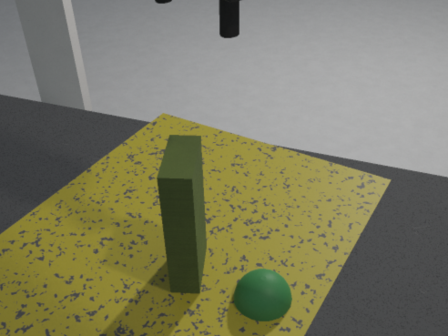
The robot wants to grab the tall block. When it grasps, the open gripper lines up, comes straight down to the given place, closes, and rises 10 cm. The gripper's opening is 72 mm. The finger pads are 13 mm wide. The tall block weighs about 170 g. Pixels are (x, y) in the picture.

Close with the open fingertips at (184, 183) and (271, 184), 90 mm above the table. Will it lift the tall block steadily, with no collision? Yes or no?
No
